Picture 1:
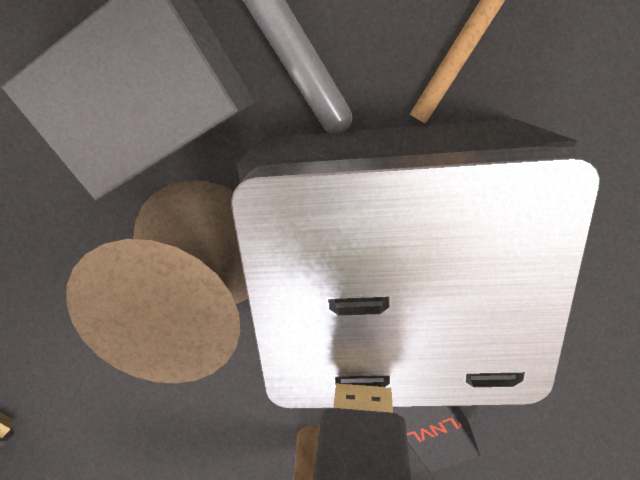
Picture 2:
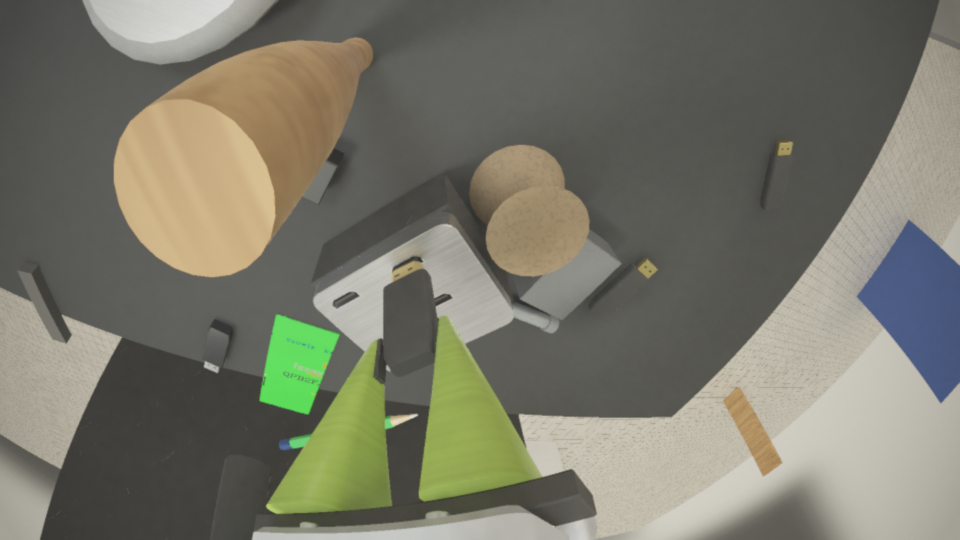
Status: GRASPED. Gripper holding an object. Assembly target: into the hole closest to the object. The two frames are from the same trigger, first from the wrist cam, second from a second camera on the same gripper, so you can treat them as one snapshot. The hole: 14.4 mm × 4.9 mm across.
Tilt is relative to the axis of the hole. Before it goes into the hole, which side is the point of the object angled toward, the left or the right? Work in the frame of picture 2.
It's angled toward the left.
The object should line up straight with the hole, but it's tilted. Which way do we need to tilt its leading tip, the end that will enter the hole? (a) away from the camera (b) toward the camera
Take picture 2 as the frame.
b
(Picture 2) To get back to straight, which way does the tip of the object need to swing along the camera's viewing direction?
Toward the camera
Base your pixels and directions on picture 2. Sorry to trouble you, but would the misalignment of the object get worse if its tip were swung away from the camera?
Yes
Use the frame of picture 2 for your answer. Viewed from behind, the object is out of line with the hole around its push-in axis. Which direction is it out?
Clockwise
